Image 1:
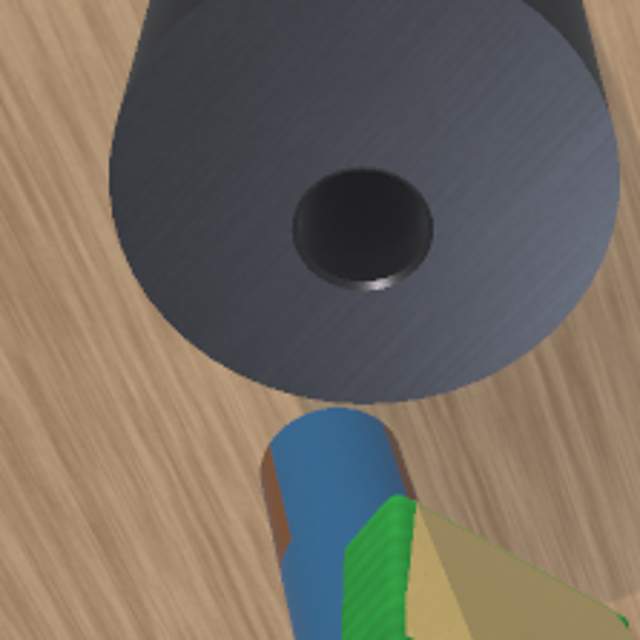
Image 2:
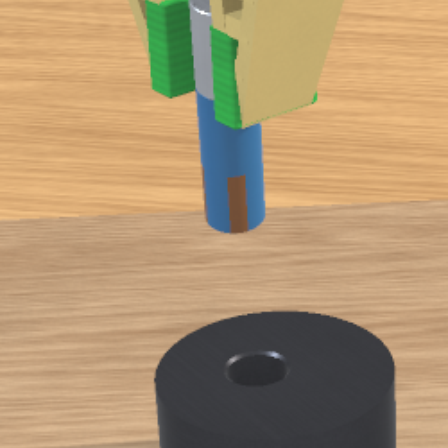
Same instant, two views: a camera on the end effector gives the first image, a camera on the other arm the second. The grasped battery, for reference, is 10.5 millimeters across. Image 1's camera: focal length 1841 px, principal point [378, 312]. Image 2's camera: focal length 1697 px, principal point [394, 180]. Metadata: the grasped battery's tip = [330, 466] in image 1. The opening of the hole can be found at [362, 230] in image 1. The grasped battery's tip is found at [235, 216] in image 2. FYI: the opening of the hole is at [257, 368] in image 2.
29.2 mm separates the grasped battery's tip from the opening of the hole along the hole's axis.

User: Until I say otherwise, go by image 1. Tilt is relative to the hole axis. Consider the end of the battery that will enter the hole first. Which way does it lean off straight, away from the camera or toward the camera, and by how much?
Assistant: Away from the camera, 4°

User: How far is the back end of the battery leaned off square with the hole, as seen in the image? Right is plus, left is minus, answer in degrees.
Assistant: 10°

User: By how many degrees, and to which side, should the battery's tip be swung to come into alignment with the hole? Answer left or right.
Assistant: 10 degrees, right

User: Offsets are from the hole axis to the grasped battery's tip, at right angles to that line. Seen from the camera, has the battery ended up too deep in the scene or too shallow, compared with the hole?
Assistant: Too deep

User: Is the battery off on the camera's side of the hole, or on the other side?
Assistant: the other side
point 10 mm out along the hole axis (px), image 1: [361, 291]
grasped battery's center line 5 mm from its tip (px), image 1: [341, 504]
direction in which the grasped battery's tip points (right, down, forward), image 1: [-0.17, -0.47, 0.87]
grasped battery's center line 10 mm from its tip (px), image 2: [232, 170]
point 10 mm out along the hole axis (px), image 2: [254, 320]
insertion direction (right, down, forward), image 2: [0.01, 0.90, 0.43]
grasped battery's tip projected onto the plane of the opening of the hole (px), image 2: [243, 360]
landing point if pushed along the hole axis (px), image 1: [338, 263]
